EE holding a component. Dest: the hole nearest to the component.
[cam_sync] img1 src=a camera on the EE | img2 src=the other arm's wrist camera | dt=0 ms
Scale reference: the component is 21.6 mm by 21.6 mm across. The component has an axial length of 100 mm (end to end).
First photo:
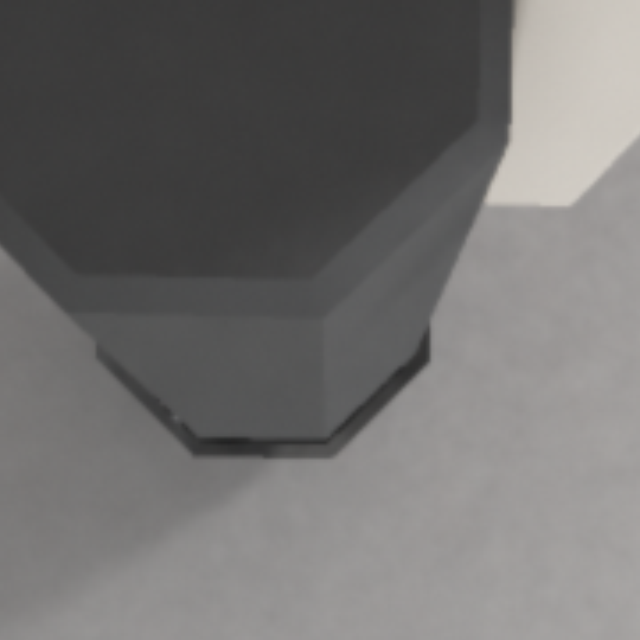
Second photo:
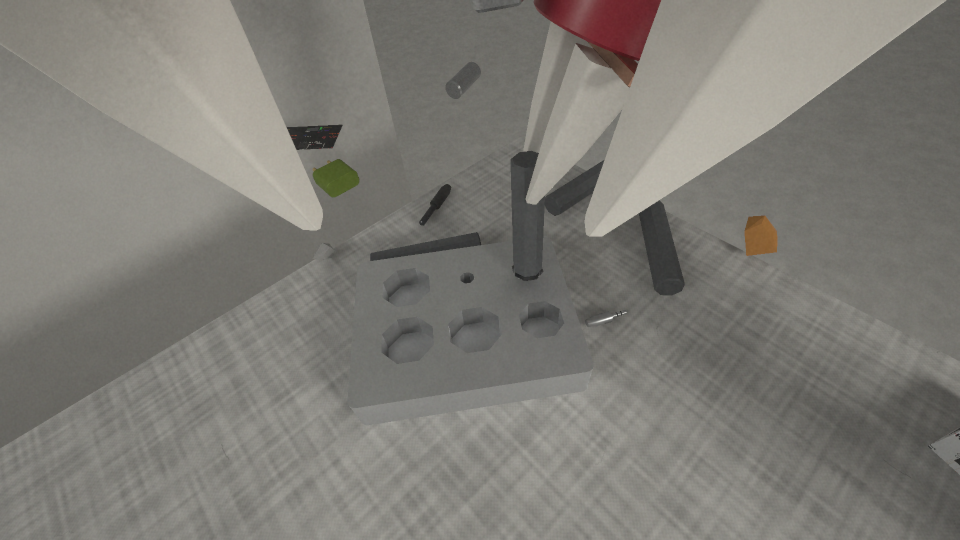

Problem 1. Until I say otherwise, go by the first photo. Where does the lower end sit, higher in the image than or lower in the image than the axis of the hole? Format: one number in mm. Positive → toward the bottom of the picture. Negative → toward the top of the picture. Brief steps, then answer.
Lower end at (265, 288), hole at (264, 291)
Gap along the axis ≈ 1.7 mm
Pushed straight in, it lands at (264, 291)
Its miss has a component of 0.0 px toward the top of the picture
Scale that way ≈ 13.75 px/mm
Offset = 0.0 / 13.75 = 0.0 mm
Final answer: 0.0
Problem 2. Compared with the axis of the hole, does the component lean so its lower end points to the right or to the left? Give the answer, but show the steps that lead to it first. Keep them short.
Lower end at (265, 288)
50 mm back along its center line: (244, 194)
If it were straight, that would be at (300, 194)
The difference has a component of 55.9 px to the left
At about 18.87 px/mm, that's 55.9 / 18.87 = 3.0 mm
Its top leans asin(3.0 / 50) = 3° that way, so its lower end points to the right
Final answer: Right
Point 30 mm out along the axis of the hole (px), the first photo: (282, 242)
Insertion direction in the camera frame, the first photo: [-0.08, 0.05, 1.00]
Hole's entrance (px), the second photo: (527, 268)
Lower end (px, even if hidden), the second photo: (527, 267)
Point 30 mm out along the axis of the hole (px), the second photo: (528, 243)
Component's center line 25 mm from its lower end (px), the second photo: (527, 244)
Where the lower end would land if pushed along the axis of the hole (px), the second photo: (527, 268)
